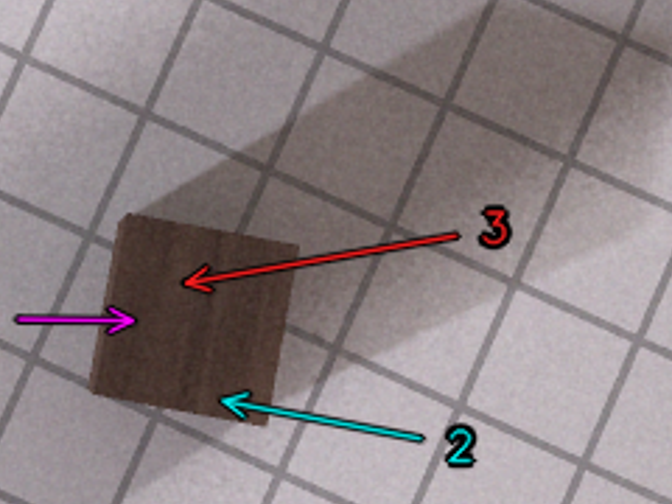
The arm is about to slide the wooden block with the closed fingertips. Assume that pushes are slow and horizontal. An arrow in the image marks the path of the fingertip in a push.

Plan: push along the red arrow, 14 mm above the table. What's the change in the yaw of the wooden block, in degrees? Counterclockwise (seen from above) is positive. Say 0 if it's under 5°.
39
